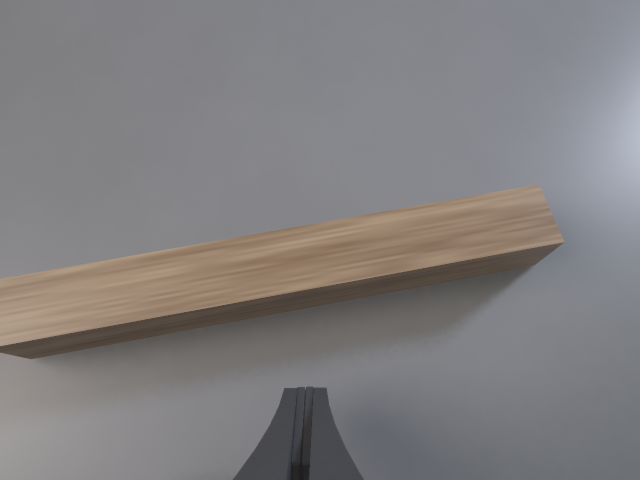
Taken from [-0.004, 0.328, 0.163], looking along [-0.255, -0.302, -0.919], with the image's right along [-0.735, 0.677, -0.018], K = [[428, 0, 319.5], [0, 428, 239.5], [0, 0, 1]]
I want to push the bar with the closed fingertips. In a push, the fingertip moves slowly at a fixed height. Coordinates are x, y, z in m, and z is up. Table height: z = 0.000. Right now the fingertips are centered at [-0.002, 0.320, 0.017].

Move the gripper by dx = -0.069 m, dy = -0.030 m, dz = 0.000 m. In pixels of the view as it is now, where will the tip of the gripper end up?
[388, 214]

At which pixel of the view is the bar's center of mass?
[283, 272]

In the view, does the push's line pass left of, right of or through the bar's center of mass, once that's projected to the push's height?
Right of it

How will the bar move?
It slides, and turns counterclockwise by about 15° (seen from above).
